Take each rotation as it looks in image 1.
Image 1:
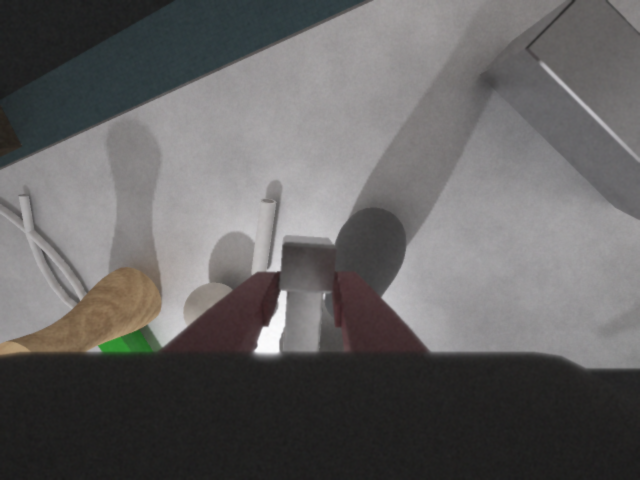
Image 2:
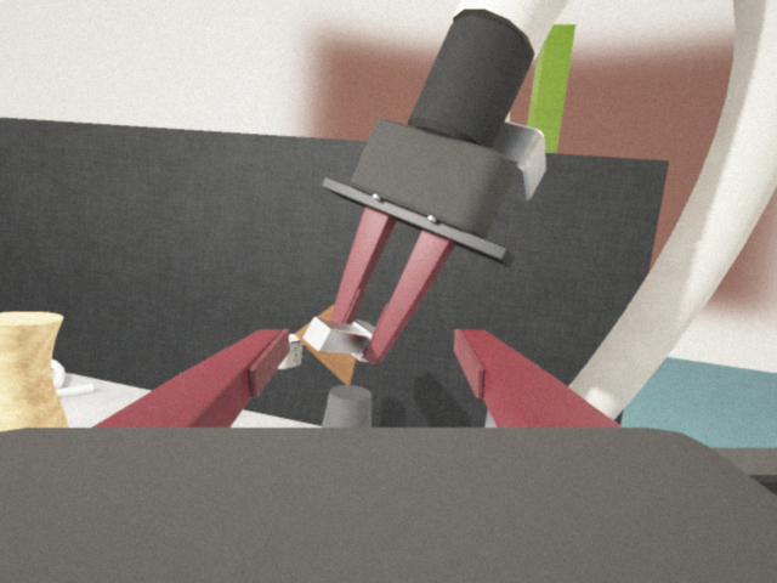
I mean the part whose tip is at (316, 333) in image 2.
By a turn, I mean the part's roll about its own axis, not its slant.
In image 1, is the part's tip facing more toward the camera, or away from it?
Away

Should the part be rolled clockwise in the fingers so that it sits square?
Yes
